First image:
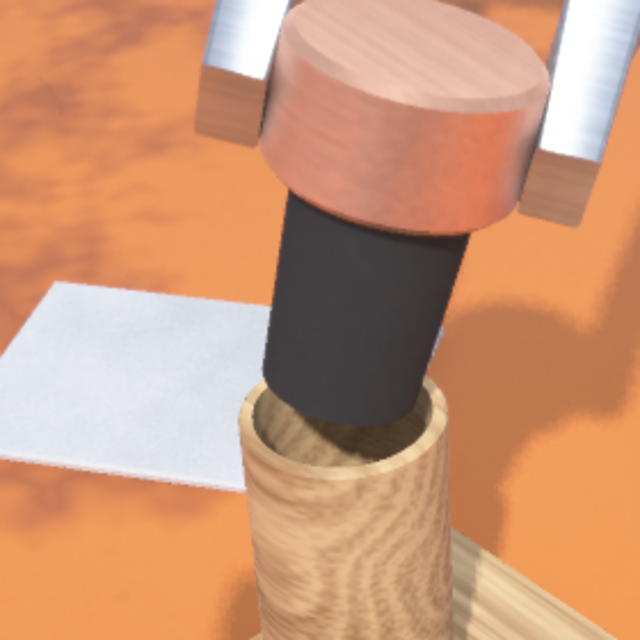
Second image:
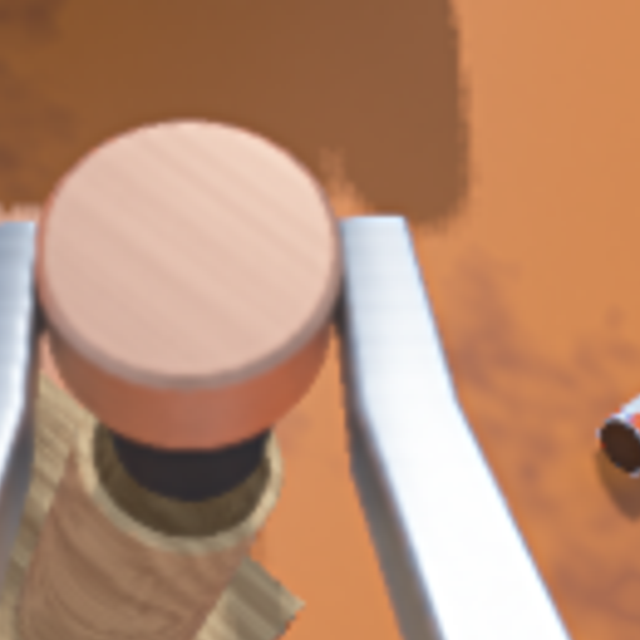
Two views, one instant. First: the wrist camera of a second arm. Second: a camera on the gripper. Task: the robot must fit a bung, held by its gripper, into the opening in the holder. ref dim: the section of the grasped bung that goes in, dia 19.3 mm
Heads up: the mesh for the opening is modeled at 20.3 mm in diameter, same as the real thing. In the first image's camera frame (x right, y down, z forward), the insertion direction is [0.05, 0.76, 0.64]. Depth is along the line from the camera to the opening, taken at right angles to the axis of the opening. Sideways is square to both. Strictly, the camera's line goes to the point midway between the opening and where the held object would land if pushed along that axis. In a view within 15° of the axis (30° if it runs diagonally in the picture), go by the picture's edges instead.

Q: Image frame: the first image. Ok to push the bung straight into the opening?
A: No. Tilt the bung's top 15° to the left and 4° nearer to the camera, pivoting on its tip. Shift the bung 0.9 mm further from the camera. Then push it straight in.
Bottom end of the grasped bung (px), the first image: [339, 382]
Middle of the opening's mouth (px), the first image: [342, 411]
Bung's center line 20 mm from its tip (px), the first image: [377, 220]
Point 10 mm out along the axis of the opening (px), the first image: [337, 337]
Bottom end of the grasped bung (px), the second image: [190, 426]
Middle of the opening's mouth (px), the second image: [181, 455]
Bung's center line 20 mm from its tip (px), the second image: [189, 344]
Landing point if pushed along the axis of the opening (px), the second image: [180, 447]
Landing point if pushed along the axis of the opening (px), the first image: [342, 416]
